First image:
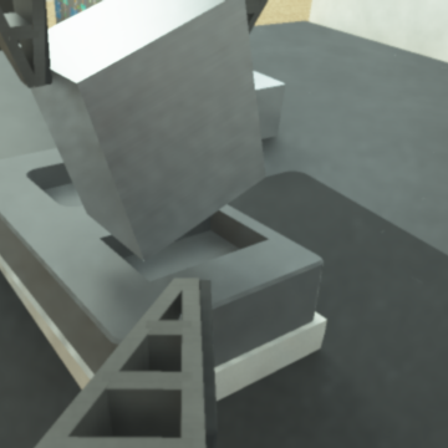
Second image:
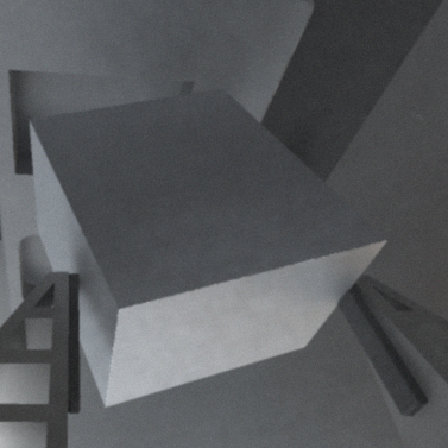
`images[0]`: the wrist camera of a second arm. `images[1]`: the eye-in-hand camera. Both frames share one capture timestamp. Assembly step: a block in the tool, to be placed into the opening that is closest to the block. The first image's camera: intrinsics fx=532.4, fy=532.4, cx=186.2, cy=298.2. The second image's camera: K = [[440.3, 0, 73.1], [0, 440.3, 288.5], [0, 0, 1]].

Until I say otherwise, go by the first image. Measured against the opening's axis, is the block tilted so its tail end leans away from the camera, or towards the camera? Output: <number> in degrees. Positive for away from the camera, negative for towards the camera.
-14
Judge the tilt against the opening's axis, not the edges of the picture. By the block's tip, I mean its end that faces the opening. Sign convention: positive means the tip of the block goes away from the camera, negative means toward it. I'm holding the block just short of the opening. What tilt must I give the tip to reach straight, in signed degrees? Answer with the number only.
-14
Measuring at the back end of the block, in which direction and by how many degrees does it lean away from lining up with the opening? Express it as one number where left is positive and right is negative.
+12°
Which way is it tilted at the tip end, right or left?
right
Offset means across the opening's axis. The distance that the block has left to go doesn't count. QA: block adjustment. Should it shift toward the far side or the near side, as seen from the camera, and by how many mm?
Far side, 7.9 mm
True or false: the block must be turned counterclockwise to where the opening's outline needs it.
False
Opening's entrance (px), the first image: (184, 238)
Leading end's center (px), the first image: (174, 195)
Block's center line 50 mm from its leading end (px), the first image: (134, 55)
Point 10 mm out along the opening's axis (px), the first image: (183, 214)
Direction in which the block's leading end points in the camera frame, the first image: [0.21, 0.64, 0.74]
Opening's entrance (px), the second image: (95, 132)
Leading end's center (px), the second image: (123, 165)
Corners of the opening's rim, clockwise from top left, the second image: (8, 69), (194, 81), (164, 182), (14, 174)
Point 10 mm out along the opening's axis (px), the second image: (96, 152)
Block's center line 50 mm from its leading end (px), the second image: (209, 296)
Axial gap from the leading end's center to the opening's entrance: 21.0 mm
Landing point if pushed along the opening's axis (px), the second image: (119, 120)
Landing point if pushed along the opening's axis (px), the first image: (175, 248)
